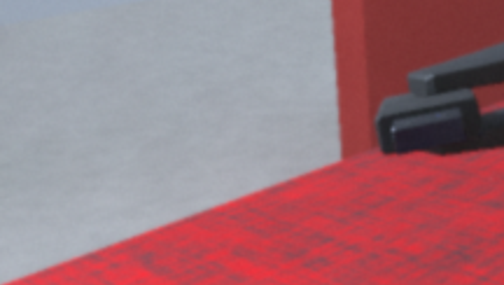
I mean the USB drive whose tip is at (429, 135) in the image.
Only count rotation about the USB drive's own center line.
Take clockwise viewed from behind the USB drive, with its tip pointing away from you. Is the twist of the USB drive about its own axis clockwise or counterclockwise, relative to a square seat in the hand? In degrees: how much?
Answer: 4 degrees clockwise
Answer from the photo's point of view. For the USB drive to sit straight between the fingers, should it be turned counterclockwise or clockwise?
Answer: clockwise
